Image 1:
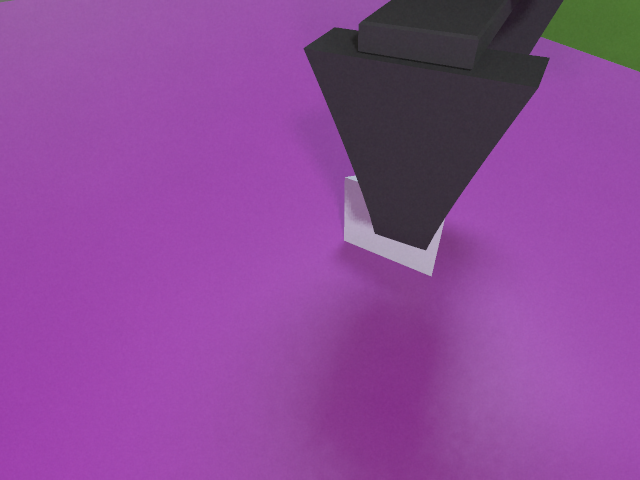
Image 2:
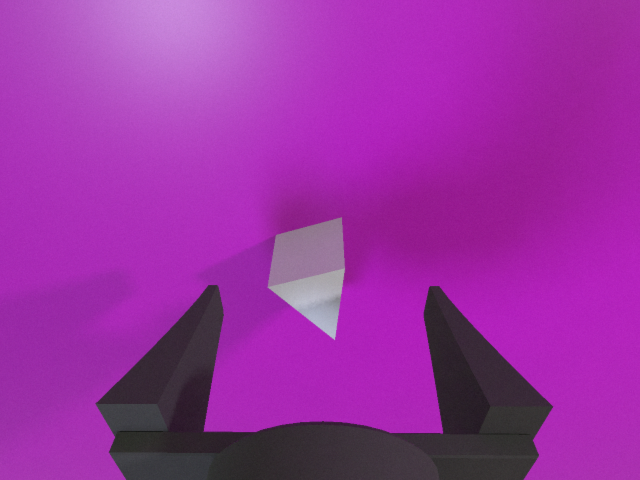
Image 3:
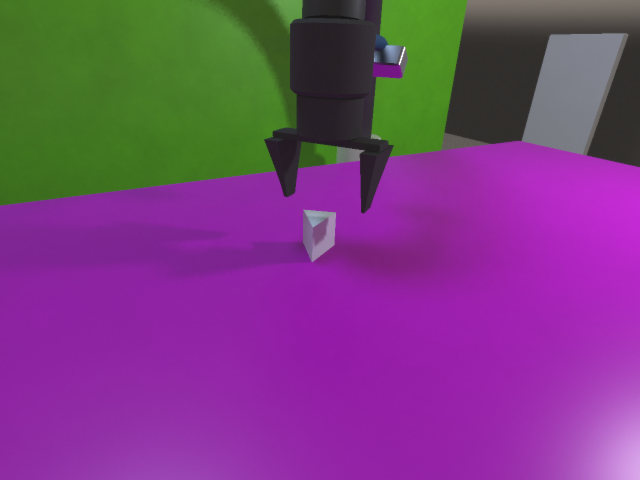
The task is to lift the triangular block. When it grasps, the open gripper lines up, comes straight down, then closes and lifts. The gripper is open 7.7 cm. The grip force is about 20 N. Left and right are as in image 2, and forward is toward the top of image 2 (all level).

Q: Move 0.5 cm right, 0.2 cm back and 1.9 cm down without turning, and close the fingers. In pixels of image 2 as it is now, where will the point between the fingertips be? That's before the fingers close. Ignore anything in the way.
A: (335, 270)

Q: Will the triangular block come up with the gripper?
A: Yes

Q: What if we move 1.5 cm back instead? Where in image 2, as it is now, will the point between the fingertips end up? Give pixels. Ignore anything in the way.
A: (323, 327)

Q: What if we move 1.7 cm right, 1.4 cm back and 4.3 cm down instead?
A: (359, 255)
